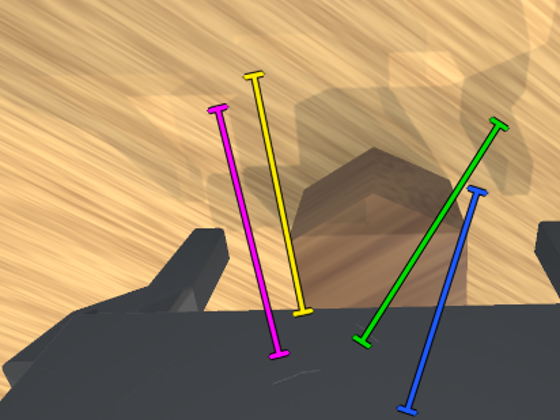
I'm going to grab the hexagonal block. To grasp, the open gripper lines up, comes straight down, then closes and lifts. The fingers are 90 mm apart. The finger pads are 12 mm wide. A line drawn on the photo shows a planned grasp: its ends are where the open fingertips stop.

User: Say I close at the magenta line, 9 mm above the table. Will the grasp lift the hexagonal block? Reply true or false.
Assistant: false
